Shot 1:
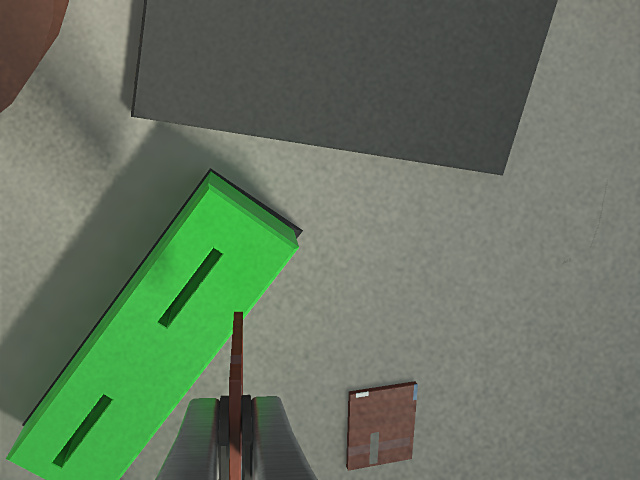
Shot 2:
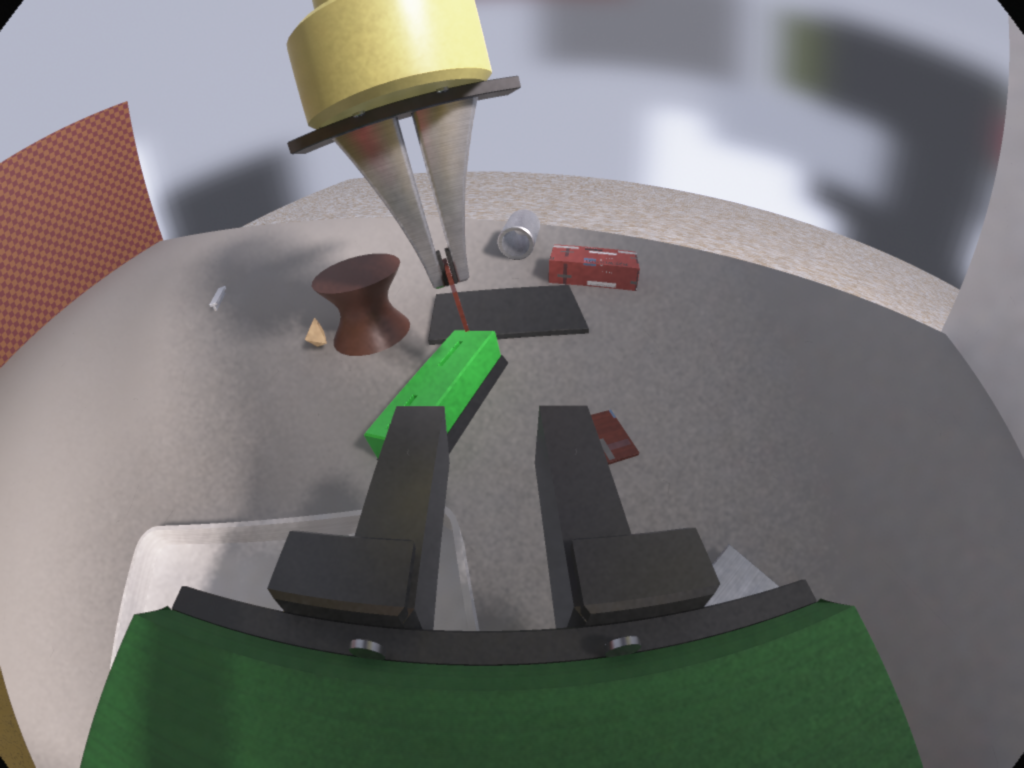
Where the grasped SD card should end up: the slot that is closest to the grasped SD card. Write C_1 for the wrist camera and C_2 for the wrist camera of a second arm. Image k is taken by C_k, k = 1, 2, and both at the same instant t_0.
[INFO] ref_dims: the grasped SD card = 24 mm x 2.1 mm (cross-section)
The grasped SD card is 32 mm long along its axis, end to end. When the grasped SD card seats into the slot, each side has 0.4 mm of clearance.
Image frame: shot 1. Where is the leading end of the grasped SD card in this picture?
(238,359)
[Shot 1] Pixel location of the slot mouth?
(189,288)
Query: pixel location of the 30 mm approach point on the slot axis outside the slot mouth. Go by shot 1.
(179,337)
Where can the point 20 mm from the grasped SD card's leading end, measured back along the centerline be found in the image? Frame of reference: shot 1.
(236,404)
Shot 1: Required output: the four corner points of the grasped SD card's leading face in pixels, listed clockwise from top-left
(233,311), (243,311), (242,405), (233,405)
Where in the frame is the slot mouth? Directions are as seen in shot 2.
(450,352)
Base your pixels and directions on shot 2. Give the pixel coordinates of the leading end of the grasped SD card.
(464,321)
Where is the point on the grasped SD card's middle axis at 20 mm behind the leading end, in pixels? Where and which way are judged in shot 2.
(453,286)
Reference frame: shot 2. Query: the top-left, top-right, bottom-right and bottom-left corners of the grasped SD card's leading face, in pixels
(459,312), (463,311), (469,331), (465,332)
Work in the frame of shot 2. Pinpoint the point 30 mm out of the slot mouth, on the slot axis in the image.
(435,305)
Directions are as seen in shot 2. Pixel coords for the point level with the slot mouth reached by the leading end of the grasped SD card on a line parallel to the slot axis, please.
(474,355)
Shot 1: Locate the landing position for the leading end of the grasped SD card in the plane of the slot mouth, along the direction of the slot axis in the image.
(238,323)
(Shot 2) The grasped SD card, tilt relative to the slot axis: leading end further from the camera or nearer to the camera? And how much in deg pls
1° further
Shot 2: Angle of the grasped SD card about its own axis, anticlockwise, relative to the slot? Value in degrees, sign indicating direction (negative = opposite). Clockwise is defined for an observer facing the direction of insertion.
36
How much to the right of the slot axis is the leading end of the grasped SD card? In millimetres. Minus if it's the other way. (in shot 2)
12.0
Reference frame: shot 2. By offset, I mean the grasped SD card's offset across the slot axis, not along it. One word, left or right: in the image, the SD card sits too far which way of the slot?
right
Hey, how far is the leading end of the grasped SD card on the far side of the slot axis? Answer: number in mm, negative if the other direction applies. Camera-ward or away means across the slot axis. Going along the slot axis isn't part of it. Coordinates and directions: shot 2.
-10.3
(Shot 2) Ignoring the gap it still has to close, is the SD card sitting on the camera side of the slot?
Yes
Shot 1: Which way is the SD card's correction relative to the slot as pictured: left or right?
Left
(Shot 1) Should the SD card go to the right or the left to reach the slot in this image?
The left
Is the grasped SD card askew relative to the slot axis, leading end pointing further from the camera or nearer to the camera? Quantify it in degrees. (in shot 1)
1° nearer
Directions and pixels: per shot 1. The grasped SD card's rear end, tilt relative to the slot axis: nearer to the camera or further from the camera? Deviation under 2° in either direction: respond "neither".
neither
